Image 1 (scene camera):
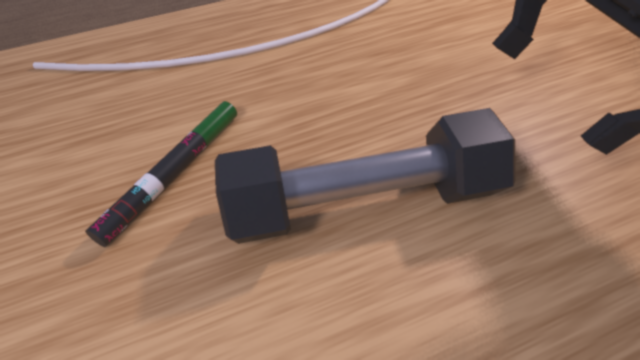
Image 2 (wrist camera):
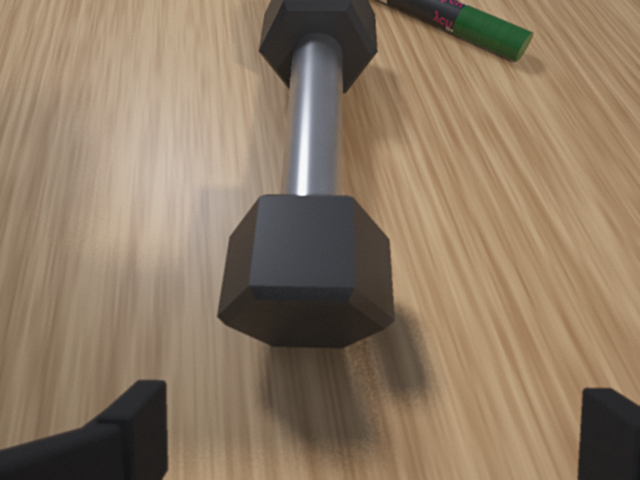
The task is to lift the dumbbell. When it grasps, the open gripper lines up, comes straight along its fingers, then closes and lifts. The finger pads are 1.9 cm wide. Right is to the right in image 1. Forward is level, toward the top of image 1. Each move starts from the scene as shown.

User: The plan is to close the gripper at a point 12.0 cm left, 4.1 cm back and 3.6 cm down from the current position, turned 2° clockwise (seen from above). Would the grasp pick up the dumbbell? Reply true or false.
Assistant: true

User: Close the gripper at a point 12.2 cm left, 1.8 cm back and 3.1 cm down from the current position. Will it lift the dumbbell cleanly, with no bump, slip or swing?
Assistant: Yes.

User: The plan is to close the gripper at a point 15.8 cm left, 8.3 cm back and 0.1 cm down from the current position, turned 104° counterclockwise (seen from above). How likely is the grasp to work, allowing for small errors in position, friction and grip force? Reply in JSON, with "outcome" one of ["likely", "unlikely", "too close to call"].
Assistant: {"outcome": "unlikely"}

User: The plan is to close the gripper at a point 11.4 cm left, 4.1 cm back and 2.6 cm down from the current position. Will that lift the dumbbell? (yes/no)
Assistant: yes

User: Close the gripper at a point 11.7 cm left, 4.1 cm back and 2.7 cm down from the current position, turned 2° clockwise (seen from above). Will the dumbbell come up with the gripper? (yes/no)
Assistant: yes

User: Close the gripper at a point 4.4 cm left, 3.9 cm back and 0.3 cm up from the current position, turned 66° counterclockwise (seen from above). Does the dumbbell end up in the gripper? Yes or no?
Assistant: No

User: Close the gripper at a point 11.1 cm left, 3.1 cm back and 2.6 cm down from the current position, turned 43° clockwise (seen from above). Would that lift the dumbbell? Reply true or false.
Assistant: false

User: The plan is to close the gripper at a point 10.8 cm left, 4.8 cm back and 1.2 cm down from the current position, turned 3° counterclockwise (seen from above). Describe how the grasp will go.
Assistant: It slips out of the fingers as they lift.

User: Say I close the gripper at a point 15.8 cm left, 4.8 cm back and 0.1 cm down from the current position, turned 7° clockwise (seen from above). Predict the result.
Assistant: The fingers miss it, and close on air.

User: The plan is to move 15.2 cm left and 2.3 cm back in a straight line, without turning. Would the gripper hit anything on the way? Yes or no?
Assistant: No

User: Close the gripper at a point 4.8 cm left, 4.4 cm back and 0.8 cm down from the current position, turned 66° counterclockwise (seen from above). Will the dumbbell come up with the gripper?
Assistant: No.

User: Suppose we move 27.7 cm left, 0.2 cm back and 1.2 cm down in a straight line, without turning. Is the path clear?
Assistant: No.

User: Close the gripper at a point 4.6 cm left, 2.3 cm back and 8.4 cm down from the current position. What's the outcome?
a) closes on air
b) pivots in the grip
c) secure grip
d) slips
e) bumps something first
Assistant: e
